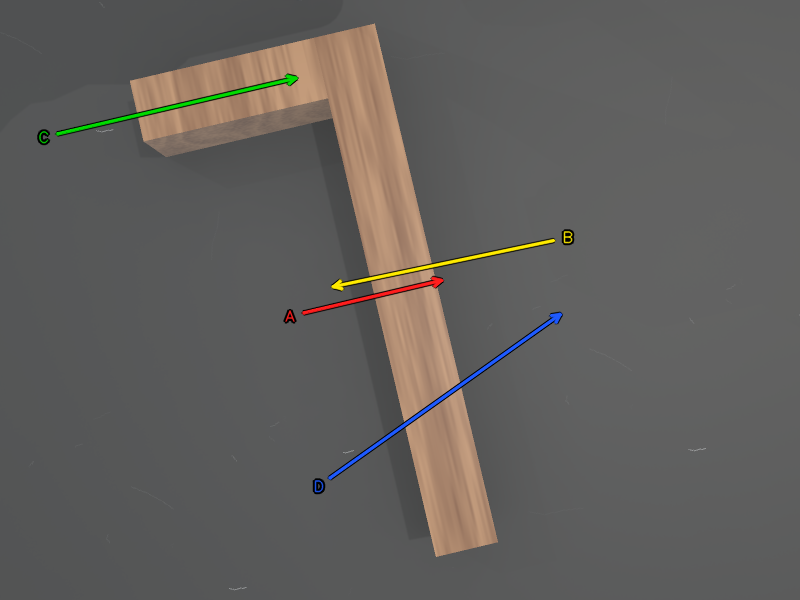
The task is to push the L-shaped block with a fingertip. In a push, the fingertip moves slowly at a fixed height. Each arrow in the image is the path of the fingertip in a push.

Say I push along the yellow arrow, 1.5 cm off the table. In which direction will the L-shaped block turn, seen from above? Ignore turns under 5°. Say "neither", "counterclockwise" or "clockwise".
clockwise
